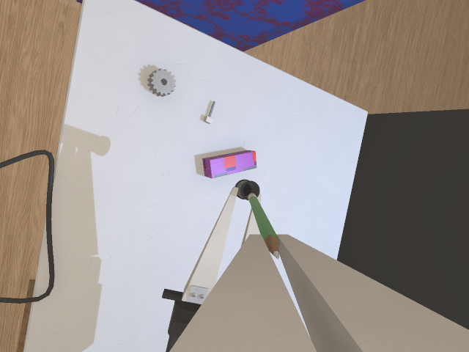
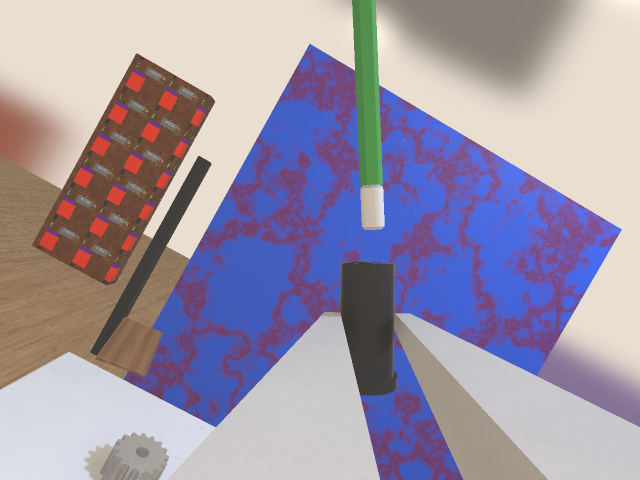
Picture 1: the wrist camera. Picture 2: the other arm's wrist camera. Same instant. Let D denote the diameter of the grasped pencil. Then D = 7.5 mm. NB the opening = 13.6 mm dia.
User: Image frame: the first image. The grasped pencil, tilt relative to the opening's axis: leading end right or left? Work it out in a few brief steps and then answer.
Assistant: Leading end at (252, 197)
50 mm back along its center line: (256, 208)
If it were straight, that would be at (263, 201)
The difference has a component of 6.7 px left
At about 1.39 px/mm, that's 6.7 / 1.39 = 4.8 mm
Its rear end leans asin(4.8 / 50) = 6° that way, so its leading end points right
=> Right
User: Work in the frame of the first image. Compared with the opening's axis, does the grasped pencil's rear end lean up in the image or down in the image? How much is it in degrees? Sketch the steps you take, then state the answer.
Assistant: Leading end at (252, 197)
50 mm back along its center line: (256, 208)
If it were straight, that would be at (263, 201)
The difference has a component of 6.7 px down in the image
At about 1.41 px/mm, that's 6.7 / 1.41 = 4.8 mm
Its rear end leans asin(4.8 / 50) = 6° that way, so its leading end points up in the image
=> Down, 6 degrees
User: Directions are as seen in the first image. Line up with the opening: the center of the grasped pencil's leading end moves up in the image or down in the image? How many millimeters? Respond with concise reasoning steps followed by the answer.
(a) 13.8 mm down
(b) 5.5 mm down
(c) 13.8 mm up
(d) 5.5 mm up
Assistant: Leading end at (252, 197), opening at (250, 190)
Gap along the axis ≈ 11.3 mm
Pushed straight in, it lands at (250, 196)
Its miss has a component of 5.9 px down in the image
Scale that way ≈ 1.08 px/mm
Offset = 5.9 / 1.08 = 5.5 mm
=> d
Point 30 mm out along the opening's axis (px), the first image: (255, 191)
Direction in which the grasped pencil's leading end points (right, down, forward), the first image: [0.00, -0.08, 1.00]
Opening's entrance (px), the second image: (367, 262)
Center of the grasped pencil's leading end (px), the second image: (373, 229)
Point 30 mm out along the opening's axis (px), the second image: (368, 176)
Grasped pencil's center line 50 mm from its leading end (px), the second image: (366, 73)
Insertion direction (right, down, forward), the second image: [-0.02, 1.00, -0.03]
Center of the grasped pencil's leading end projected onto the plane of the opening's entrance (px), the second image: (372, 263)
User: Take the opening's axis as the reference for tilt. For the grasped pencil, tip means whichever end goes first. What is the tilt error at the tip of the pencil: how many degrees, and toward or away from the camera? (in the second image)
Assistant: 7° away from the camera
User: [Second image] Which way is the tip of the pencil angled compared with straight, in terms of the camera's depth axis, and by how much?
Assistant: Away from the camera, 7°
